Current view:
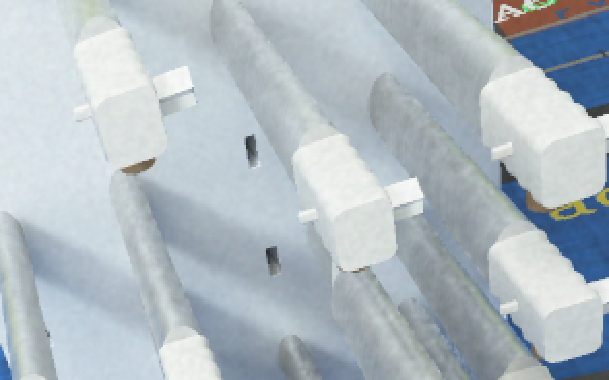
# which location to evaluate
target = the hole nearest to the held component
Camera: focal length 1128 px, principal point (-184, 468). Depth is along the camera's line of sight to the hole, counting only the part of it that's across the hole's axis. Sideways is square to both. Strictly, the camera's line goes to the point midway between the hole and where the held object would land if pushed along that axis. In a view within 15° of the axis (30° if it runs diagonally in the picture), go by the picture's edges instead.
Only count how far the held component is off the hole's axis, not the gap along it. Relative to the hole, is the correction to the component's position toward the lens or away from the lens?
Away from the lens

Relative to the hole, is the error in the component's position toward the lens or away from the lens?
Toward the lens

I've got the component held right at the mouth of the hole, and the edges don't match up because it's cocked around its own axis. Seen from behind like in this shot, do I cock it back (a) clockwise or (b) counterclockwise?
b

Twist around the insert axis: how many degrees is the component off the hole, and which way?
8.8°, clockwise

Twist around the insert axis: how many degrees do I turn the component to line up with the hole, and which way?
8.8°, counterclockwise

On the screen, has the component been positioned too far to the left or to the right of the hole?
It has been positioned too far to the right.

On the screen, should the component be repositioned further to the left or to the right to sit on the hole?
It should be repositioned further to the left.
